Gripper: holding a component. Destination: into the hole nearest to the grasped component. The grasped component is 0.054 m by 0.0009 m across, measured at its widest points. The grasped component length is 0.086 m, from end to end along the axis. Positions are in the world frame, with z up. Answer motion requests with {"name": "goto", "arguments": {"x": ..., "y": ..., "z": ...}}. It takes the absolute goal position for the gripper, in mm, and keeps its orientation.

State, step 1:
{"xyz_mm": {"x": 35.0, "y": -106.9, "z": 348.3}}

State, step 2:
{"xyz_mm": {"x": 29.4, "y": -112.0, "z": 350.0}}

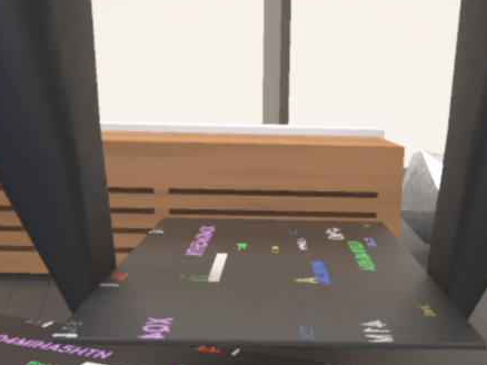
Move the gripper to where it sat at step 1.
{"name": "goto", "arguments": {"x": 35.0, "y": -106.9, "z": 348.3}}
